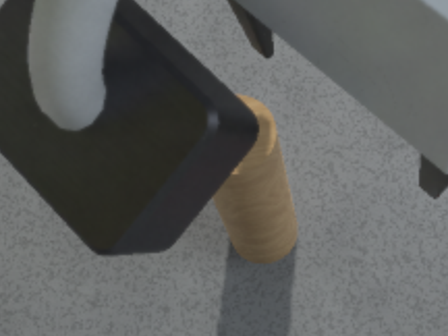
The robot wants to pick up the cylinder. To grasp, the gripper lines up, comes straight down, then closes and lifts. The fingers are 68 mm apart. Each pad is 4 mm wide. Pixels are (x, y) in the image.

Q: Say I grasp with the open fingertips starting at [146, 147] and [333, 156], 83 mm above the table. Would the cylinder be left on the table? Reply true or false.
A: false
